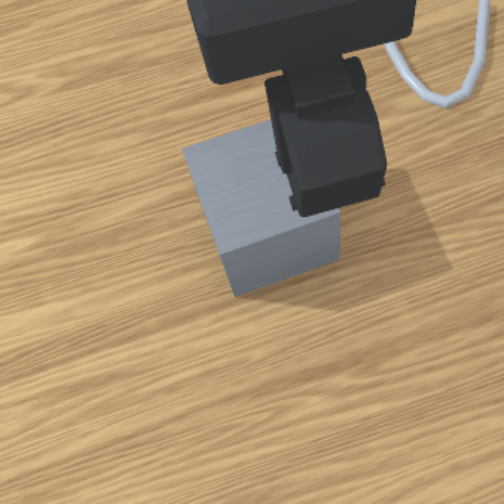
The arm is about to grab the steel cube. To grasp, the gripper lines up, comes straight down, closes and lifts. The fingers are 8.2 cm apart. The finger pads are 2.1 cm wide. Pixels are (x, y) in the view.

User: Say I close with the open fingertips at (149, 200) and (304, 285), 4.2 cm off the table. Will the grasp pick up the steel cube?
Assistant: No
